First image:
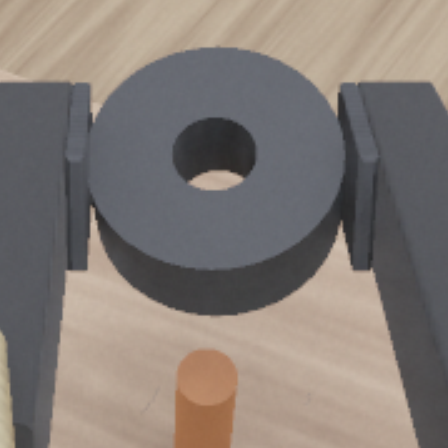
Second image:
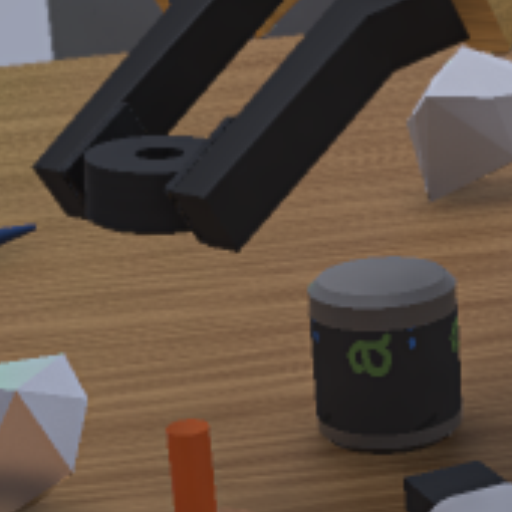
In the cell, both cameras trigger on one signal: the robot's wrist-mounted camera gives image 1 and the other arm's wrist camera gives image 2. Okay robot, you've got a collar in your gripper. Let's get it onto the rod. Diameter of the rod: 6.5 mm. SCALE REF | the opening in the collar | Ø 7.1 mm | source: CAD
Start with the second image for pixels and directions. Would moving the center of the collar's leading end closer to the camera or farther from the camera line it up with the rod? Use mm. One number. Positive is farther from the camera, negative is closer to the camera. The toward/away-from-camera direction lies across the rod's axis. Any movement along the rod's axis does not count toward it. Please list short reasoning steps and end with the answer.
The second image: bottom at (161, 213), rod at (187, 427)
The first image: bottom at (218, 205), rod at (207, 376)
Let g be the gap along the axis, d the offset away from the second image's camera, and s the offset to the right in the second image
s ≈ -0.8 mm
In the second image it looks 30.9 mm out along the axis: 0.93 g + 0.37 d = 30.9
In the first image it looks 0.0 mm across the axis (right is positive): 0.82 d - 0.57 s = 0.0
Solving: g = 33.4 mm, d = -0.6 mm
Answer: 0.6
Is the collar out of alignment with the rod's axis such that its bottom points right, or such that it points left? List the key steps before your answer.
Bottom at (161, 213)
10 mm back along its center line: (159, 145)
If it were straight, that would be at (154, 145)
The difference has a component of 4.6 px right
At about 7.03 px/mm, that's 4.6 / 7.03 = 0.7 mm
Its back end leans asin(0.7 / 10) = 4° that way, so its bottom points left
Answer: Left
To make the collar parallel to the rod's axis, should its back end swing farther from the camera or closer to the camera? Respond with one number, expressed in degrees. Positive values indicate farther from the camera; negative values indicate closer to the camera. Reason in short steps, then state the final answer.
Bottom at (161, 213)
10 mm back along its center line: (159, 145)
If it were straight, that would be at (154, 145)
The difference has a component of 0.5 px closer to the camera
At about 1.46 px/mm, that's 0.5 / 1.46 = 0.3 mm
Its back end leans asin(0.3 / 10) = 2° that way, so its bottom points farther from the camera
Answer: 2
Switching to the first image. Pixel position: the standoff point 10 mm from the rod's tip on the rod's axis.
(209, 334)
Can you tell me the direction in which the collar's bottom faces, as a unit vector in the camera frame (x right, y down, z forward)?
[0.07, 0.55, 0.84]
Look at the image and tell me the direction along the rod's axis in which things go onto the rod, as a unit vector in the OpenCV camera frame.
[0.00, 0.57, 0.82]
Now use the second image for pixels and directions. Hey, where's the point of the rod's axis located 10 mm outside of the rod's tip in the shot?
(181, 364)
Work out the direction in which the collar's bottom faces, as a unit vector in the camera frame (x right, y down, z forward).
[0.02, 0.96, 0.27]
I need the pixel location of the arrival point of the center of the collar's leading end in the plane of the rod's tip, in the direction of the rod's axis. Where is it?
(182, 429)
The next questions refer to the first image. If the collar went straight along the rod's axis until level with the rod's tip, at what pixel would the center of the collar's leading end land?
(207, 368)
